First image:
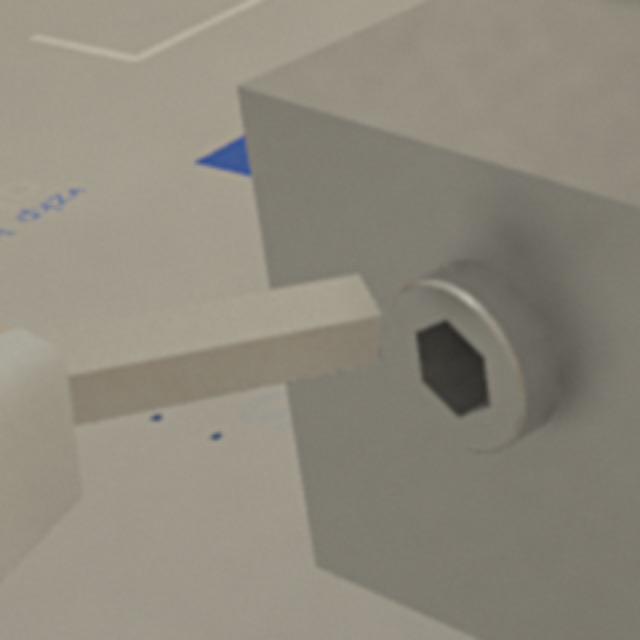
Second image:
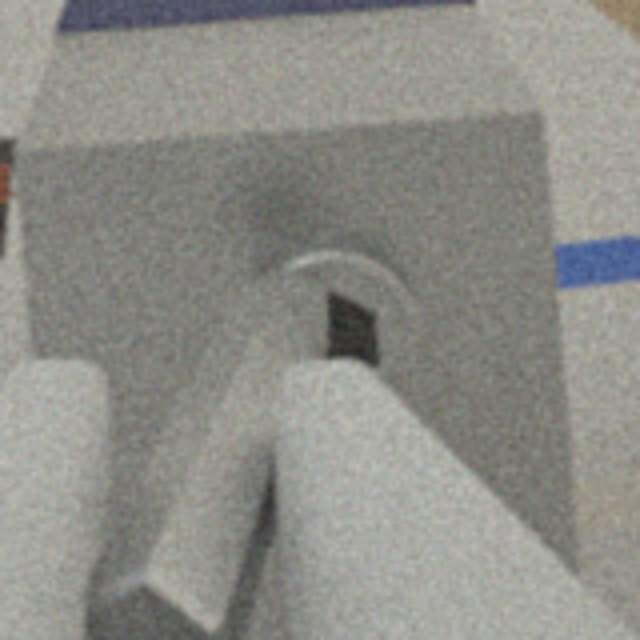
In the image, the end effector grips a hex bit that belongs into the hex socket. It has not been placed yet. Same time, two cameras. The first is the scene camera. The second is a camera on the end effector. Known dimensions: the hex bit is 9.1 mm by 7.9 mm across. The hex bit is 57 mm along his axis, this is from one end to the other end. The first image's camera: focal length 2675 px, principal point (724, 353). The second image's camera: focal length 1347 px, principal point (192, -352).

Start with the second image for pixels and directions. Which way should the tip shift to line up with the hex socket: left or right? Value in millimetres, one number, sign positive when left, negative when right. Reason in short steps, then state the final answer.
Tip at (285, 313), hex socket at (334, 340)
Gap along the axis ≈ 5.9 mm
Pushed straight in, it lands at (282, 281)
Its miss has a component of 43.8 px left
Scale that way ≈ 10.34 px/mm
Offset = 43.8 / 10.34 = 4.2 mm
Final answer: -4.2
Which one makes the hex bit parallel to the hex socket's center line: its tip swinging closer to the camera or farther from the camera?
Closer
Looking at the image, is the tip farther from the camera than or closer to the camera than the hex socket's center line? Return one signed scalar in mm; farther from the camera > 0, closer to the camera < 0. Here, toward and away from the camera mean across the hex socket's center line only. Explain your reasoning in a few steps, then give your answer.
The second image: tip at (285, 313), hex socket at (334, 340)
The first image: tip at (359, 321), hex socket at (452, 369)
Let g be the gap along the axis, d the offset away from the second image's camera, and s the offset to the right in the second image
s ≈ -4.2 mm
In the second image it looks -2.8 mm out along the axis: 0.49 g + 0.87 d + 0.03 s = -2.8
In the first image it looks 4.9 mm out along the axis: 0.81 g + 0.32 d - 0.49 s = 4.9
Solving: g = 6.1 mm, d = -6.5 mm
Final answer: -6.5
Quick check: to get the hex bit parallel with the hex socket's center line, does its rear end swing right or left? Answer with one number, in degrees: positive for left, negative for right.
-9
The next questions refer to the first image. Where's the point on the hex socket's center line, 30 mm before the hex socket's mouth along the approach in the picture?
(193, 518)
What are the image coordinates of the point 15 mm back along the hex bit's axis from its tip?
(209, 350)
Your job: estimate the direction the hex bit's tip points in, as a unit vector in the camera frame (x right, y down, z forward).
[0.75, -0.17, 0.64]
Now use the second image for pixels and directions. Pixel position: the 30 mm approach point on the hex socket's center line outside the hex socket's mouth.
(369, 558)
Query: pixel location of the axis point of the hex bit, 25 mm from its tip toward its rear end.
(243, 419)
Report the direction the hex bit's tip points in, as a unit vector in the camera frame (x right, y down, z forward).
[0.19, 0.16, 0.97]
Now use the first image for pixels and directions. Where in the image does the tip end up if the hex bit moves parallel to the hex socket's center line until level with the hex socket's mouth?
(408, 294)
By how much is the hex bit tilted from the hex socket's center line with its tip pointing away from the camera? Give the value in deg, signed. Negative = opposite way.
-1
